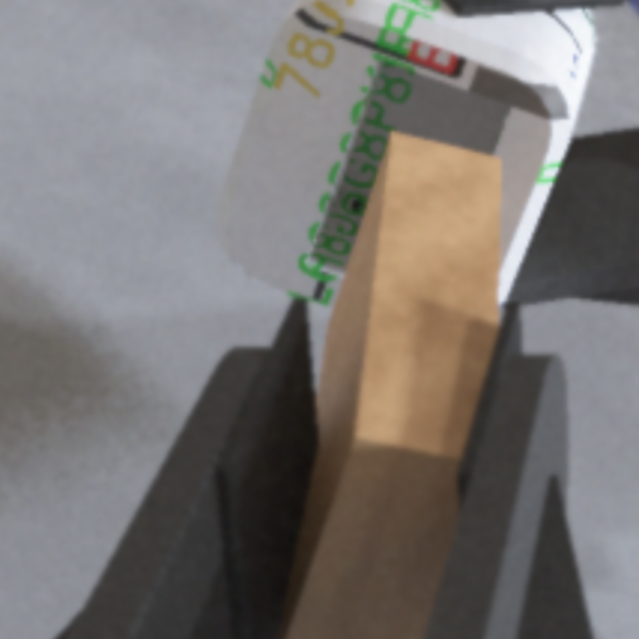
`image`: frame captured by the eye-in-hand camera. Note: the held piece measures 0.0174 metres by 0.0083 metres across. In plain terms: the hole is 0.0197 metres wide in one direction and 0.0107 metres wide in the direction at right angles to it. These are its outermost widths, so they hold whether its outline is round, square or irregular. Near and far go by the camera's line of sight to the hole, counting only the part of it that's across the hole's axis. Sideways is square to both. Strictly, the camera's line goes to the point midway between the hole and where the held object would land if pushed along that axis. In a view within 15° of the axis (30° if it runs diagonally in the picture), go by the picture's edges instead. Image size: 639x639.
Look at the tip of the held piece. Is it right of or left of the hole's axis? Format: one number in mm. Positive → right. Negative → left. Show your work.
Tip at [413, 243], hole at [406, 186]
Gap along the axis ≈ 6.4 mm
Pushed straight in, it lands at [430, 198]
Its miss has a component of 26.5 px right
Scale that way ≈ 12.89 px/mm
Offset = 26.5 / 12.89 = 2.1 mm
Answer: 2.1

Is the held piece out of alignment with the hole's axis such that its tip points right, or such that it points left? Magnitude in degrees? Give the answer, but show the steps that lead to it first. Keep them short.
Tip at [413, 243]
30 mm back along its center line: [389, 507]
If it were straight, that would be at [311, 510]
The difference has a component of 72.4 px right
At about 16.31 px/mm, that's 72.4 / 16.31 = 4.4 mm
Its back end leans asin(4.4 / 30) = 8° that way, so its tip points left
Answer: 8° left

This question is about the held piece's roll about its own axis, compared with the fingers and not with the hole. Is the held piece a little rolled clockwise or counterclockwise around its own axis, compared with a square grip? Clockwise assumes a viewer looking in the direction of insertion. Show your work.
Across its tip, its midline runs from [359, 230] to [467, 255]
Square in the fingers, that would run from [357, 246] to [469, 239]
So it's rolled about 20° clockwise
Answer: Clockwise

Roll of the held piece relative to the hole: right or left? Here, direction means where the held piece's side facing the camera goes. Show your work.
Across its tip, its midline runs from [359, 230] to [467, 255]
Matched to the hole, that would run from [359, 229] to [467, 256]
So it's rolled about 2° left
Answer: Left
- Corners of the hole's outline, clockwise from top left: [379, 58], [512, 106], [433, 309], [305, 264]
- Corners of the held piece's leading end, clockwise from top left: [391, 131], [501, 158], [434, 349], [327, 326]
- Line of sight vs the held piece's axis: 32°
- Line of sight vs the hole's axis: 33°
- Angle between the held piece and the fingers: 9°
